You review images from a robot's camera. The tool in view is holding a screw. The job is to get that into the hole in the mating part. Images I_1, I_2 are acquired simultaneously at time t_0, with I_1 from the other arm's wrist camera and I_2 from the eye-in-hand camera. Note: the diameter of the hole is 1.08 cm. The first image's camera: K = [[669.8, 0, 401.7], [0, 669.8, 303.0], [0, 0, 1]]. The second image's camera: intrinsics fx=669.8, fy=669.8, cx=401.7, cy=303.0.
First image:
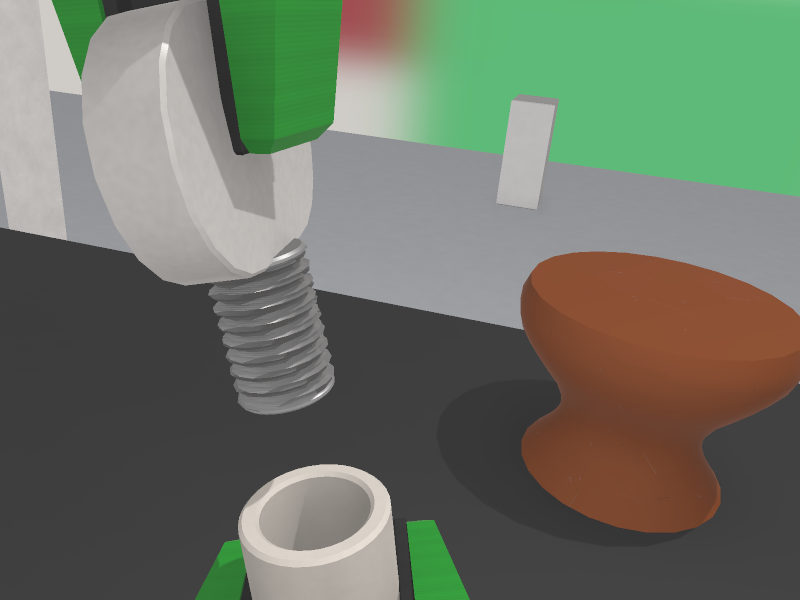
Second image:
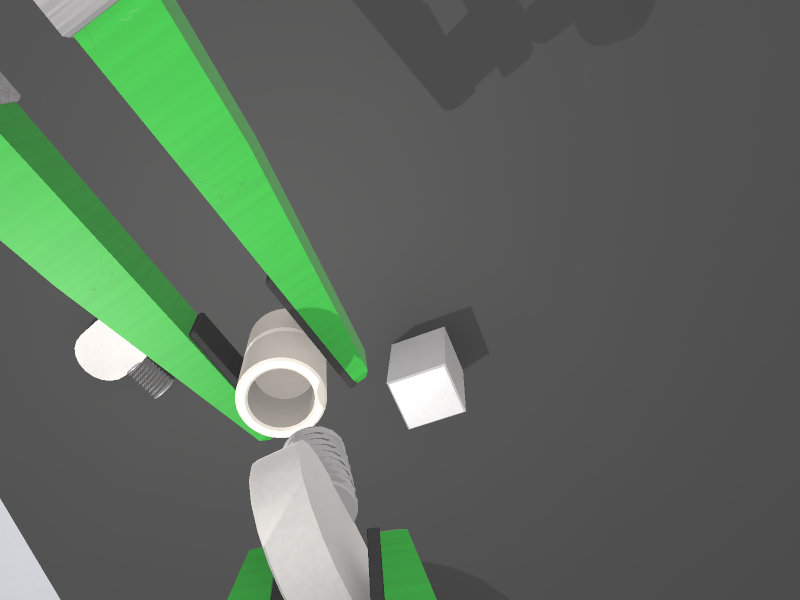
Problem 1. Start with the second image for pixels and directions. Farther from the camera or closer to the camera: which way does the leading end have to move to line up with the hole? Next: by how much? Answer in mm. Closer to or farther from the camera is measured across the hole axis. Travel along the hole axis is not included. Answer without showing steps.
3.7 mm closer
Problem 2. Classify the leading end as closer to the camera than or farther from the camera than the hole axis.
Farther
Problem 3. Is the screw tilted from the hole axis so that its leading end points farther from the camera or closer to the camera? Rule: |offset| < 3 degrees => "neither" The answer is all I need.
neither
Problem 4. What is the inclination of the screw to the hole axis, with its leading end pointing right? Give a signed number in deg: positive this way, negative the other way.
-5
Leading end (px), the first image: (288, 391)
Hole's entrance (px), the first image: (314, 507)
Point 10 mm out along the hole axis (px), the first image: (301, 418)
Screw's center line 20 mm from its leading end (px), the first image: (239, 195)
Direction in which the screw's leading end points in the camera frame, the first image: [0.16, 0.93, 0.34]
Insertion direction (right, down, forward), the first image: [0.08, 0.92, 0.37]
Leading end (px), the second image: (313, 453)
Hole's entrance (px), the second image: (281, 399)
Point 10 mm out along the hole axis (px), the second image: (277, 432)
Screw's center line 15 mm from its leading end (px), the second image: (322, 514)
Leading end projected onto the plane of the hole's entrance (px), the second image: (313, 421)
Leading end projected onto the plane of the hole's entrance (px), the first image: (300, 469)
